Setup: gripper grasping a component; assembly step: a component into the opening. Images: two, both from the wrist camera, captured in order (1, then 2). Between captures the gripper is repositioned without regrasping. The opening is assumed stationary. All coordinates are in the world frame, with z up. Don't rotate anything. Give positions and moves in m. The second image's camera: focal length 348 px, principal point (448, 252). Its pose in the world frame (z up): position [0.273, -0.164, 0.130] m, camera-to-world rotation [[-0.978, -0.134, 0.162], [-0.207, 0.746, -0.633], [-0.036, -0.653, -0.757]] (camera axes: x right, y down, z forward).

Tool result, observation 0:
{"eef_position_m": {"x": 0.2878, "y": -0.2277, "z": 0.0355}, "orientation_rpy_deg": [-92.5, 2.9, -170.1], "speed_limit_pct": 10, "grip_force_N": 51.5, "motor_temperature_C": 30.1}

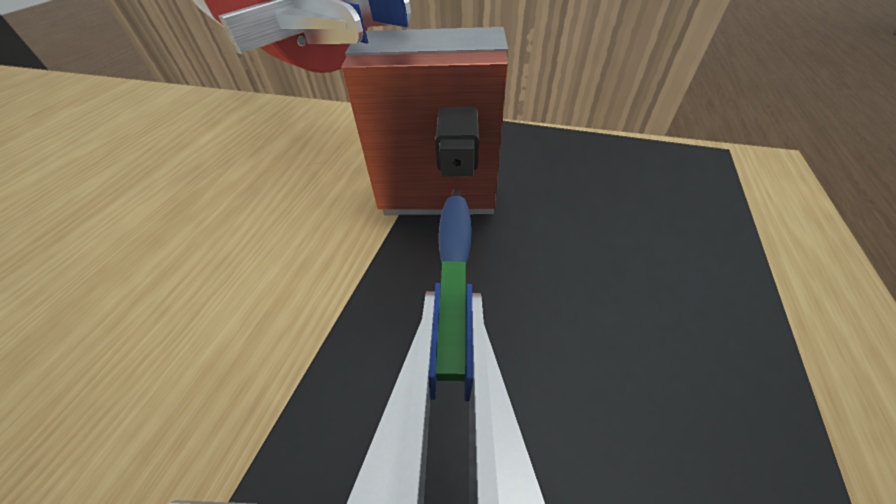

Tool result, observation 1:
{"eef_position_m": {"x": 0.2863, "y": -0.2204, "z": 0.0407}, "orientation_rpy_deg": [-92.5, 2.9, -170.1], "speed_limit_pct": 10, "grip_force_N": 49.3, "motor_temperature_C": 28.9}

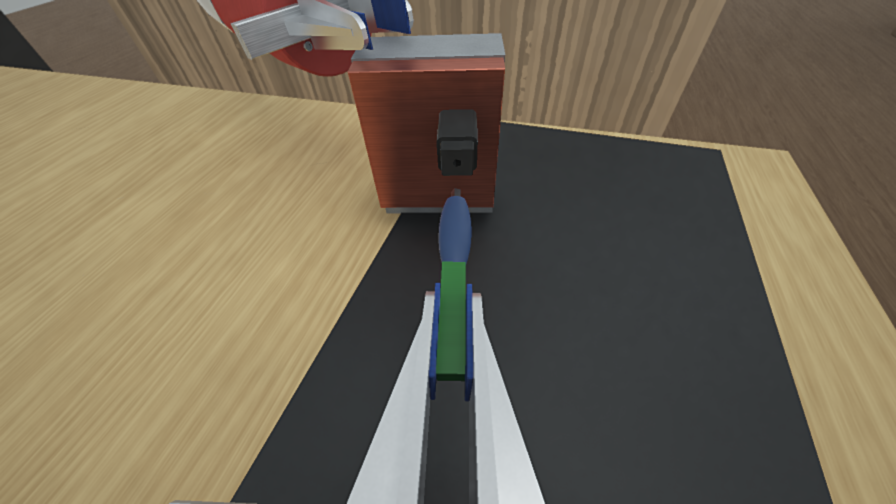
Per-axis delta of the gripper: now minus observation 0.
{"x": -0.0015, "y": 0.0073, "z": 0.0052}
